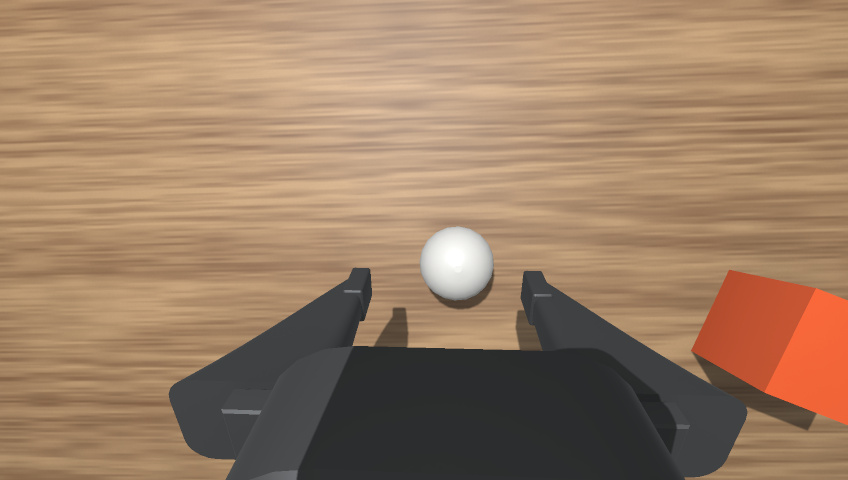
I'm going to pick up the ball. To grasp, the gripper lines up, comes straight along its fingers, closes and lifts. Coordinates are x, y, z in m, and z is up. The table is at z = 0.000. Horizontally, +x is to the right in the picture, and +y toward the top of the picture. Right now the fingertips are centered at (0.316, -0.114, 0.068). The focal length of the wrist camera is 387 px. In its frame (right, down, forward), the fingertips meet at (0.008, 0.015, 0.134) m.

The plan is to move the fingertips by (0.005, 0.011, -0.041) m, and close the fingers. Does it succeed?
No
